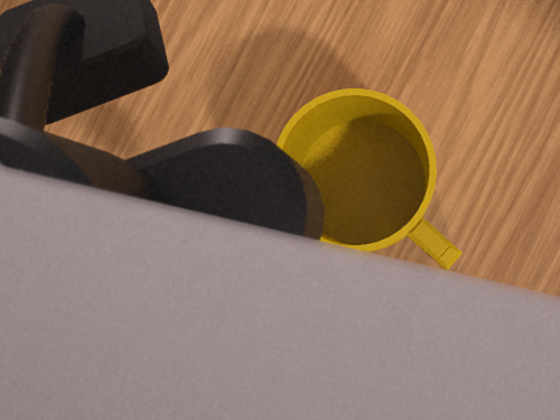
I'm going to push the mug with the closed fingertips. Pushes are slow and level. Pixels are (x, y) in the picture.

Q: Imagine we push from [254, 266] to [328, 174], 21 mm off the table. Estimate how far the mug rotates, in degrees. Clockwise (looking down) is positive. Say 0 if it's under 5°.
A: 32
